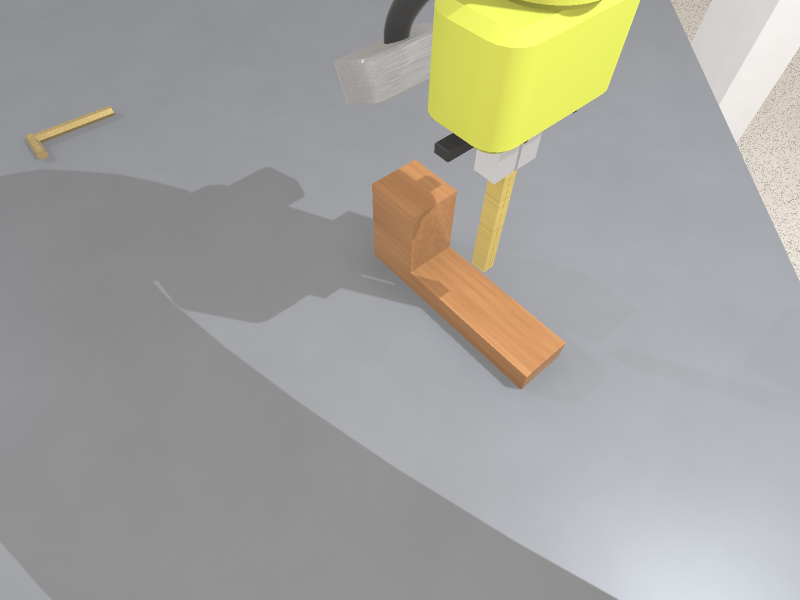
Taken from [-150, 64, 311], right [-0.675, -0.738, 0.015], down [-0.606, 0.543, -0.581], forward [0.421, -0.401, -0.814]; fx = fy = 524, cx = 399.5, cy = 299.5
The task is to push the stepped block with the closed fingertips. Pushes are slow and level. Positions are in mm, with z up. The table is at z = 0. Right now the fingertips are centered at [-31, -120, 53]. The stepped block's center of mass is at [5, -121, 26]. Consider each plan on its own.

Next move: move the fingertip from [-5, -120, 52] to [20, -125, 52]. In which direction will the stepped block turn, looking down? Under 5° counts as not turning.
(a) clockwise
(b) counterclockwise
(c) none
c

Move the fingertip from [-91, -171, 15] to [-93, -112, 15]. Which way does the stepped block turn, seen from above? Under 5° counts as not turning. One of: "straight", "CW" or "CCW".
CW

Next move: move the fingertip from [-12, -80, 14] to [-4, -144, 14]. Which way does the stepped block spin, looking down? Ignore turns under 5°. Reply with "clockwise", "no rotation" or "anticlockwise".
anticlockwise

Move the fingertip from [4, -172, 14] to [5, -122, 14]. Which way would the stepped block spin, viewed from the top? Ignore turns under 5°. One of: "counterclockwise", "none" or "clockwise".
none

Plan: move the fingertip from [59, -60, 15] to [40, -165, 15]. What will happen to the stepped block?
It slides, and turns clockwise by about 45° (seen from above).

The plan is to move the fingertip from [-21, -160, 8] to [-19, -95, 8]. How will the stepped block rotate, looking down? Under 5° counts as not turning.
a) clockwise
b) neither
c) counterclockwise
a

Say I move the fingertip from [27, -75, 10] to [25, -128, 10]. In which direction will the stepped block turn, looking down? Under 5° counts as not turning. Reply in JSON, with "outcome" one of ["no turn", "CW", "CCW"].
{"outcome": "CW"}

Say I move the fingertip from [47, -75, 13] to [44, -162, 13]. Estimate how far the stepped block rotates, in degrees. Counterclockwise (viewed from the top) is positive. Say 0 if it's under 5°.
-43

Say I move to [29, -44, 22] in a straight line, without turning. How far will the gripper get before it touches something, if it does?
All the way

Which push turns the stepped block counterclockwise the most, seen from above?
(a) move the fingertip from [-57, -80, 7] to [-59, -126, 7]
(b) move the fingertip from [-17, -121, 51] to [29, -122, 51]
(a)
